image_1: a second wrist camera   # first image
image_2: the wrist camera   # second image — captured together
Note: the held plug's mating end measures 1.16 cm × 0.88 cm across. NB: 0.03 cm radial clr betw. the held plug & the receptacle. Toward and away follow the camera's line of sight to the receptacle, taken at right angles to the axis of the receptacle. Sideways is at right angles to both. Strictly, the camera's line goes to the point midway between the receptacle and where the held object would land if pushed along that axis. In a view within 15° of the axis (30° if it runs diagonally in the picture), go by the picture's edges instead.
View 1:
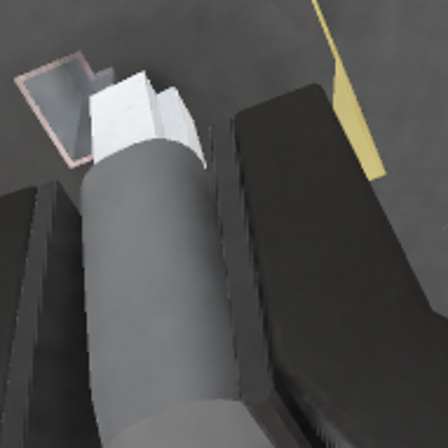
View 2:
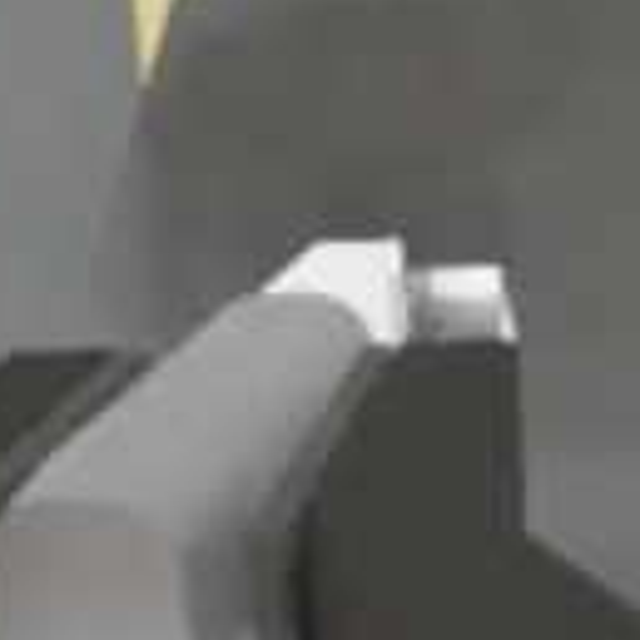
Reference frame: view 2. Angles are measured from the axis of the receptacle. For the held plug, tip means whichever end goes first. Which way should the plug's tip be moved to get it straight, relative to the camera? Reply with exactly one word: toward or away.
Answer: away

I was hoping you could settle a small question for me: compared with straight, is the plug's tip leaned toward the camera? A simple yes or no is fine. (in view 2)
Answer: Yes

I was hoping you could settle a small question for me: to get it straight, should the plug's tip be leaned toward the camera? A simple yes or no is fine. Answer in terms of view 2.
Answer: No

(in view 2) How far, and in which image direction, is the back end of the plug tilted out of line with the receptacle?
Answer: 5° to the left

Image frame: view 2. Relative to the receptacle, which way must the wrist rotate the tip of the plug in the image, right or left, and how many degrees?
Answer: Left, 5 degrees

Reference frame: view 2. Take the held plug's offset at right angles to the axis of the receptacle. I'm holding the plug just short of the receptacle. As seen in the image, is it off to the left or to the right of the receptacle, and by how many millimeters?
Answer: To the left, 7.5 mm
